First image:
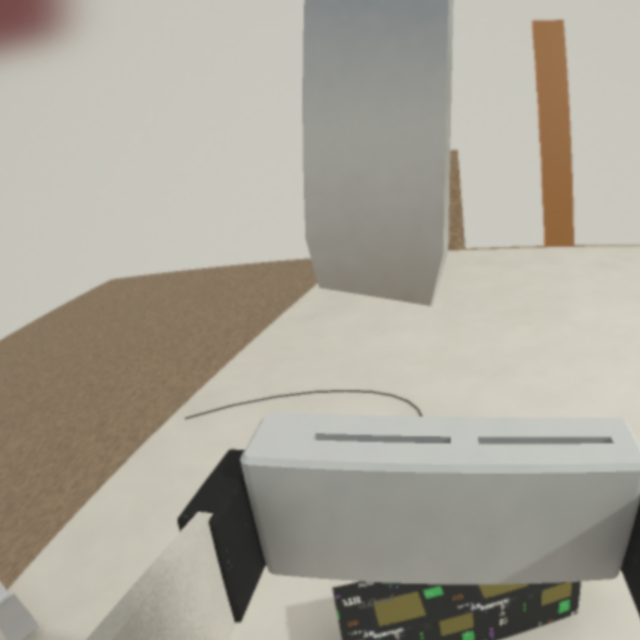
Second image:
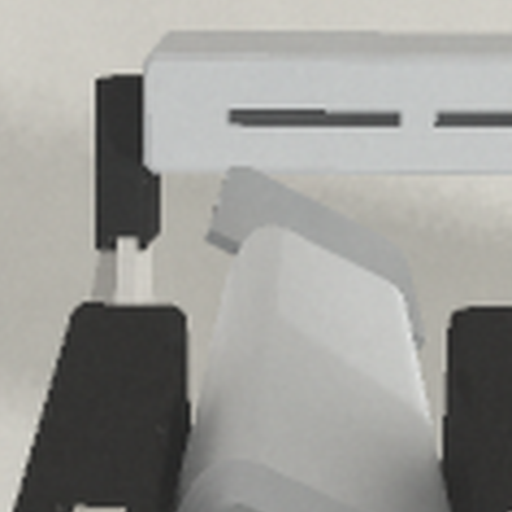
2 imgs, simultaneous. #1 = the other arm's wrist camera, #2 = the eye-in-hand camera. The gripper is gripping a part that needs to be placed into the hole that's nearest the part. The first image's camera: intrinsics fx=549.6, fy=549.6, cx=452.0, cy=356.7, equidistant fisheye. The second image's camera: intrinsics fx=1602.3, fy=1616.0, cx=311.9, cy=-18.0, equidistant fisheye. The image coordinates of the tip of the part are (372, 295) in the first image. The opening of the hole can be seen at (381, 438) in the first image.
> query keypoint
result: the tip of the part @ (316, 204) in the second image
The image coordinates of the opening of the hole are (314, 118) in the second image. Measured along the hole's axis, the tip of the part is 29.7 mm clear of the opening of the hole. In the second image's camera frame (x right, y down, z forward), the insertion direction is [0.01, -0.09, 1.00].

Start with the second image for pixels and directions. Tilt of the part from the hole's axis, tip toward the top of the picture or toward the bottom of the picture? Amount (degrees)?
2° down
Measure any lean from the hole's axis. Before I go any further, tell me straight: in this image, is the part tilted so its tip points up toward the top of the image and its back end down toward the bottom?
No
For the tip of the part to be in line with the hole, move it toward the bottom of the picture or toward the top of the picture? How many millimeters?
6.2 mm up
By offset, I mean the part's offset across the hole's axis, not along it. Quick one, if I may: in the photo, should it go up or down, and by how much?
Up, 6.2 mm
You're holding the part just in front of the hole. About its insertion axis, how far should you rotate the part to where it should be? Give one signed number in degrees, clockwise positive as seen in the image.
-27°
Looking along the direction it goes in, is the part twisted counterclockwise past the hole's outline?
No.
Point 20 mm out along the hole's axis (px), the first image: (376, 339)
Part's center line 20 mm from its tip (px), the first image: (370, 163)
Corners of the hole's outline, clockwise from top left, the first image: (315, 433), (451, 436), (451, 443), (312, 440)
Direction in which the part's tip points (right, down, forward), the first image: [-0.02, 0.92, 0.38]
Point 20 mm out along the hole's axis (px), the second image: (313, 143)
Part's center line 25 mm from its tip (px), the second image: (316, 244)
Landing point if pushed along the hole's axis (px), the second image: (316, 159)
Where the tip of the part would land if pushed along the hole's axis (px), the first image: (380, 457)
